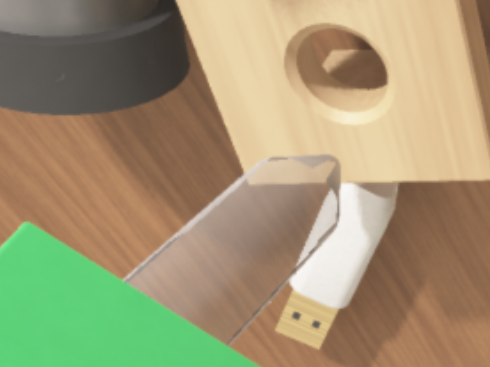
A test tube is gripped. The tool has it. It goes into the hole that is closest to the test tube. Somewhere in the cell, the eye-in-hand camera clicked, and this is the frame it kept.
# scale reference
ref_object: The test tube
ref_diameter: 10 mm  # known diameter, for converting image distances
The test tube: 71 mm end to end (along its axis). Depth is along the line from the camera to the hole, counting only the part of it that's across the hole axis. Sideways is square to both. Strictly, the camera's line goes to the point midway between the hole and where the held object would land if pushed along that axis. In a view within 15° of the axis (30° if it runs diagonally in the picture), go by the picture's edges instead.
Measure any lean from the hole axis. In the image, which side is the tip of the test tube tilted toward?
Right

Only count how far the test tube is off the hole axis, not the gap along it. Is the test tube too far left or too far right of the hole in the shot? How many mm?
Right, 4.1 mm
